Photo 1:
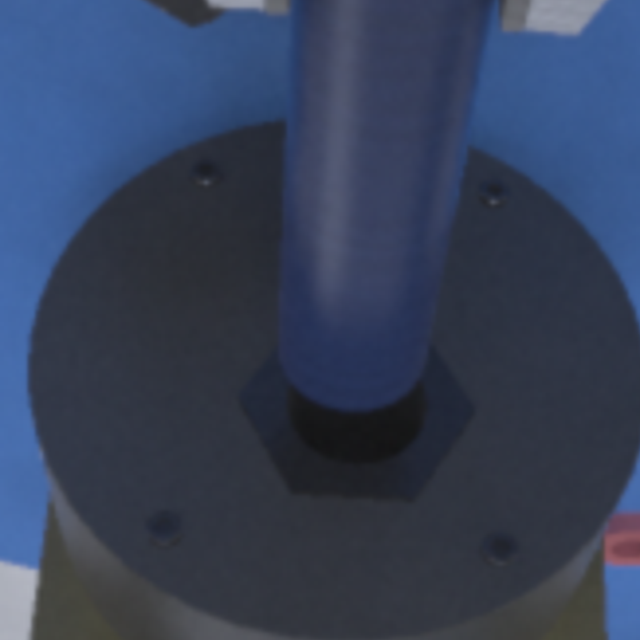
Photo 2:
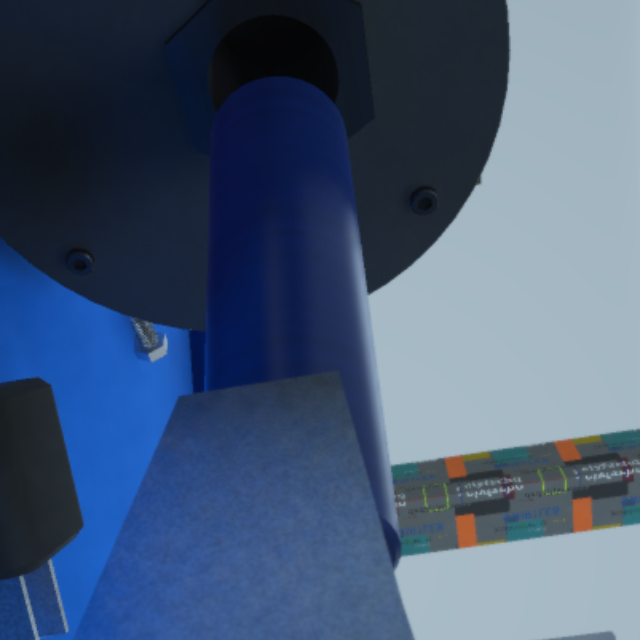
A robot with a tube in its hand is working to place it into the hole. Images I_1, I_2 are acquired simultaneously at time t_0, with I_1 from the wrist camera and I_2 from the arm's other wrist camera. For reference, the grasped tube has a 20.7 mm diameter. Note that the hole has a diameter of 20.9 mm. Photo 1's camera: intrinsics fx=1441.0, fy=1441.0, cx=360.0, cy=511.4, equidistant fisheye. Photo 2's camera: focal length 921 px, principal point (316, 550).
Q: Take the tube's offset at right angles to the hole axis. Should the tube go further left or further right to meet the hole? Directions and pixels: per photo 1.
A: right

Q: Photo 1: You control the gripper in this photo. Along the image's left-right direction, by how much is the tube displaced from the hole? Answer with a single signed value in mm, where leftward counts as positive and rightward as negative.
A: +2 mm
